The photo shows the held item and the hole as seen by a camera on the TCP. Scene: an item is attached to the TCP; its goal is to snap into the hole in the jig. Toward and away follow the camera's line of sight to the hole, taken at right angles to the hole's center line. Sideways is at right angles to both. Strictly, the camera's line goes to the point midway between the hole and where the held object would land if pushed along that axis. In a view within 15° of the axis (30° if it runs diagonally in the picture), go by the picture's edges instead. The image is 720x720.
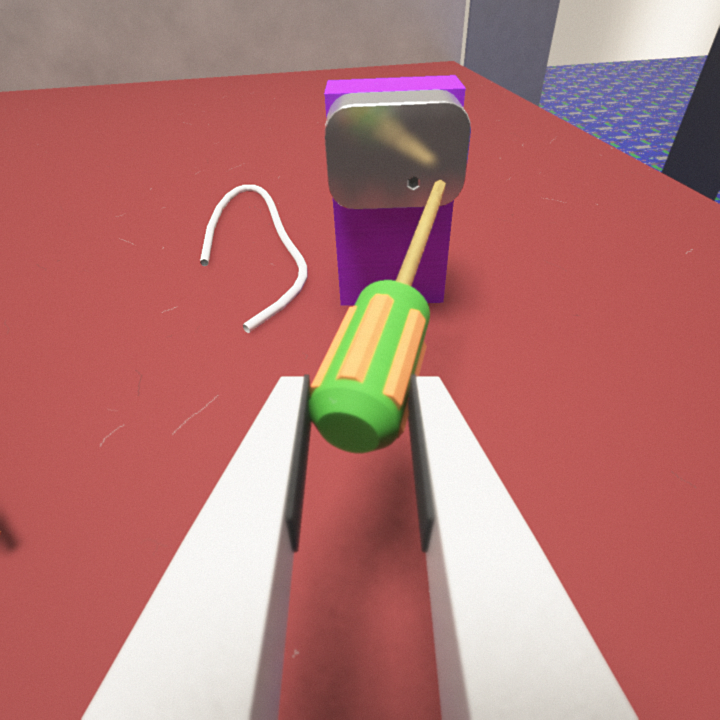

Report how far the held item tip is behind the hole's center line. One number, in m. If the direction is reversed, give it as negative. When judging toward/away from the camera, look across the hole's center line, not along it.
-0.0001

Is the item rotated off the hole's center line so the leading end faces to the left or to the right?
right

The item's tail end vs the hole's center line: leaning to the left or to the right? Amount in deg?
15.6° left

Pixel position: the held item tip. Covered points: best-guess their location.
(440, 185)

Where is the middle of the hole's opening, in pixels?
(413, 183)

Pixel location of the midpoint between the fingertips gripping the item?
(359, 392)

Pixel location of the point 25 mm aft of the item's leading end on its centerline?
(428, 217)

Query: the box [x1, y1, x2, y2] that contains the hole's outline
[408, 177, 418, 188]

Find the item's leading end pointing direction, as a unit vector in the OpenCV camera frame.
[0.27, -0.67, 0.69]

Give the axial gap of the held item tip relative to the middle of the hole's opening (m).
0.0110

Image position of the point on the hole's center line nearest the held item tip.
(416, 194)

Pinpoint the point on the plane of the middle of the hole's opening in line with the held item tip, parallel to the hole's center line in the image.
(436, 174)
